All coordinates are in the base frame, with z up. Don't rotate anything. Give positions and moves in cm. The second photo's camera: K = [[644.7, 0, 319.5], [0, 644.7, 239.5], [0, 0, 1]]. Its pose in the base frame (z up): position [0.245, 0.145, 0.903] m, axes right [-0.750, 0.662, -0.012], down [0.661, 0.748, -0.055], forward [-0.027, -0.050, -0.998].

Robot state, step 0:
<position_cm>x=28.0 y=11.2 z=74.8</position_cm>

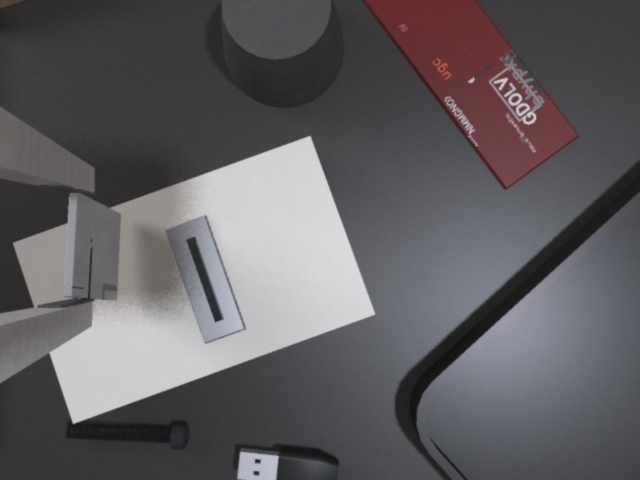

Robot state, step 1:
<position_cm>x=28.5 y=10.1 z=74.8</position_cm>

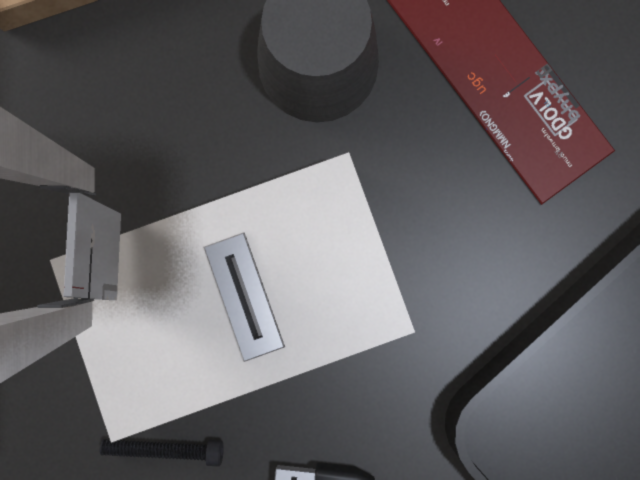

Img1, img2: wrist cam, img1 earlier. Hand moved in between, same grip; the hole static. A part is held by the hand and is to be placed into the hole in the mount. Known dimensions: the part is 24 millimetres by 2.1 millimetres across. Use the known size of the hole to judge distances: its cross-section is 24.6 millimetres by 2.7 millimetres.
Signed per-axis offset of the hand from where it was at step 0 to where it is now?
x=0.5 y=-1.1 z=0.0
